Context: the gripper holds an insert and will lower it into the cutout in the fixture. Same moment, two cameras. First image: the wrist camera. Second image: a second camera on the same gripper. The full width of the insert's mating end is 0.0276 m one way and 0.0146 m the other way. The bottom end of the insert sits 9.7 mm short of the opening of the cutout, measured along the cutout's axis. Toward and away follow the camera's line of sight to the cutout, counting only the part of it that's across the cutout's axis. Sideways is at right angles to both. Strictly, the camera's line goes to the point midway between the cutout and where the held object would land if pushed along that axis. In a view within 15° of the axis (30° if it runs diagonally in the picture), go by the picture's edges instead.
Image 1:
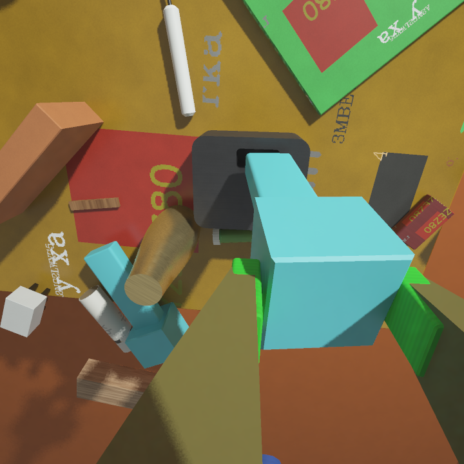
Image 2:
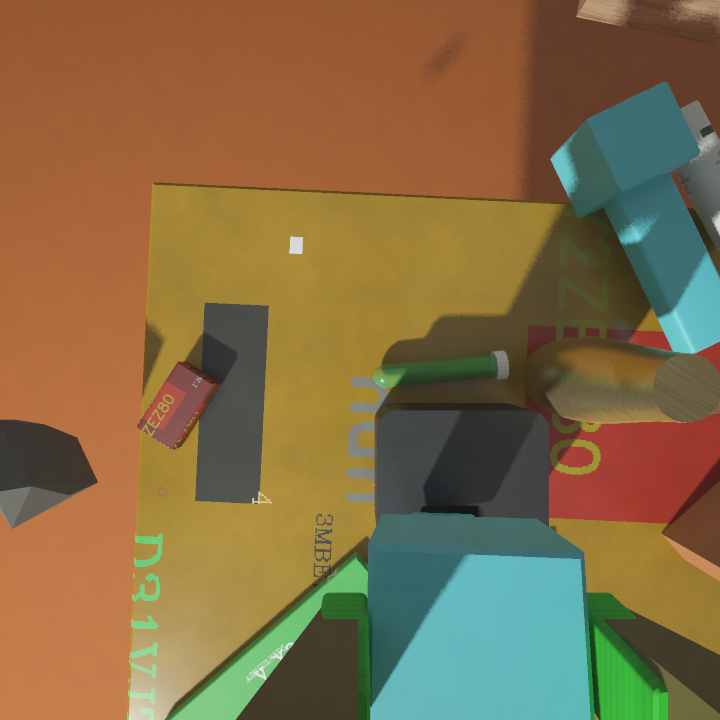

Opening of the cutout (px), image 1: (257, 160)
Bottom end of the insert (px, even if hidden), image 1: (267, 164)
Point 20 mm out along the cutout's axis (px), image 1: (258, 167)
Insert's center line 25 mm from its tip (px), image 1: (274, 180)
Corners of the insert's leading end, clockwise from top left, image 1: (247, 154), (289, 154), (286, 173), (246, 173)
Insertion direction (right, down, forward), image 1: [0.06, -0.41, 0.91]
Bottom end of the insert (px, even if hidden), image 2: (442, 530)
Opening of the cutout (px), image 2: (451, 522)
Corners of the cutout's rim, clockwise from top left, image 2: (420, 505), (483, 505), (483, 539), (420, 539)
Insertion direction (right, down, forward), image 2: [0.00, 0.00, 1.00]
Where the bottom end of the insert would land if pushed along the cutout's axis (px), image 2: (438, 522)
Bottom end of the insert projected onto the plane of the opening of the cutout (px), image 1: (266, 161)
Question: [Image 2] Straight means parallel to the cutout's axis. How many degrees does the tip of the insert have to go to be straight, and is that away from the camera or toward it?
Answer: 12°, toward the camera
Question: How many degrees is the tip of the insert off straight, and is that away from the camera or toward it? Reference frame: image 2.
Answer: 12°, away from the camera
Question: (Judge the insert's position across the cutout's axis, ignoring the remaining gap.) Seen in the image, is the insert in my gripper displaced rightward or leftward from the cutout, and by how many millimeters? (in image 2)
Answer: Leftward, 5 mm
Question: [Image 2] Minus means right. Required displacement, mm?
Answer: -5 mm
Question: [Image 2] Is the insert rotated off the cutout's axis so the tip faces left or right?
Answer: Right
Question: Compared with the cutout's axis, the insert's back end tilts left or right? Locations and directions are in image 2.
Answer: Left
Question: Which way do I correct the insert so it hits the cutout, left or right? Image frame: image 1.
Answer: left
